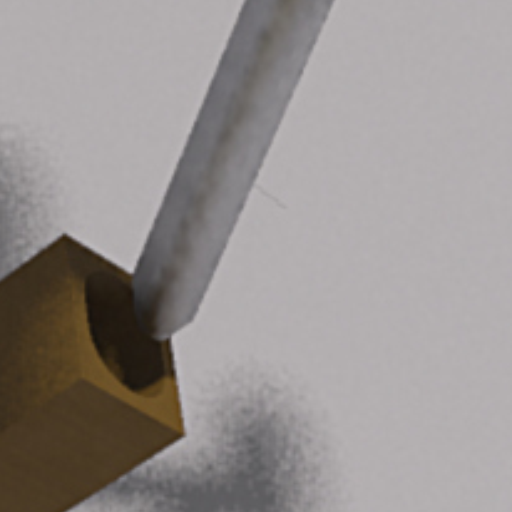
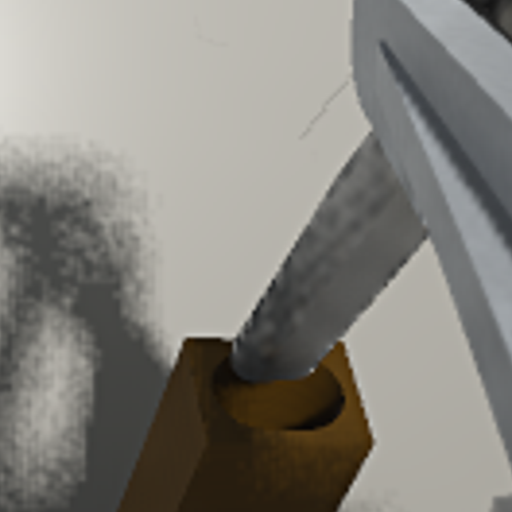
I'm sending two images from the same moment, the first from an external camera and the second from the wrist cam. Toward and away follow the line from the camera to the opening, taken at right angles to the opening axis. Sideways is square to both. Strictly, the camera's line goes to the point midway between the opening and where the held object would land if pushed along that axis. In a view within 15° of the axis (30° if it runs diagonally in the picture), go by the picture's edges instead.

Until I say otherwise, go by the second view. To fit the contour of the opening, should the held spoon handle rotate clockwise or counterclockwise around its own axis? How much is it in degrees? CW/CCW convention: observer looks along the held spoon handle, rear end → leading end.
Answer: 0 degrees
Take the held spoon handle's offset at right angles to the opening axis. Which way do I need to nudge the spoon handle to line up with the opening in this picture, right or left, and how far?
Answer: Right, 2.5 mm
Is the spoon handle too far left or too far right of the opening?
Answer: left
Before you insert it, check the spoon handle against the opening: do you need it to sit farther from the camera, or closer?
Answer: Closer
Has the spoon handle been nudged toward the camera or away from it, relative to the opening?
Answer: Away from it
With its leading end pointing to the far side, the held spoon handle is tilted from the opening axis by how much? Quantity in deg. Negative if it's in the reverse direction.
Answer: 28
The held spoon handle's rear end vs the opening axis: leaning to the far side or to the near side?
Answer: Near side
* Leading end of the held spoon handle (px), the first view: (152, 320)
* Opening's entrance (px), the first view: (124, 333)
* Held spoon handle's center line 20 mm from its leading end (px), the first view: (212, 180)
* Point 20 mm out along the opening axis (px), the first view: (260, 240)
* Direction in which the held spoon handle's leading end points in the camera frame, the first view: [-0.27, 0.73, 0.63]
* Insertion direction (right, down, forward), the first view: [-0.69, 0.48, 0.54]
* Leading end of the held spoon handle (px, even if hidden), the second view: (267, 362)
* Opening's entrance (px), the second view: (278, 390)
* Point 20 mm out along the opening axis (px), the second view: (330, 274)
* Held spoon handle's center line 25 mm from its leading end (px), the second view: (312, 304)
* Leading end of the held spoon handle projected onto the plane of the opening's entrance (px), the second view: (262, 375)
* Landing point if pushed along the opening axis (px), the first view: (137, 330)
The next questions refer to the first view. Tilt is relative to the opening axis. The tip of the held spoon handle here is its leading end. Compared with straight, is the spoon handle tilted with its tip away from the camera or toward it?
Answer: It's tilted with its tip away from the camera.
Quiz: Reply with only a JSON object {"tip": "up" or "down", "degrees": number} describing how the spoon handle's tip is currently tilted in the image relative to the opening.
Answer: {"tip": "down", "degrees": 26}
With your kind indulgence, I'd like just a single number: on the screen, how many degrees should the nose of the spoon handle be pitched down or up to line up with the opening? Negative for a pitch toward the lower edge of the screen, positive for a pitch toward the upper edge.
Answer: +26°
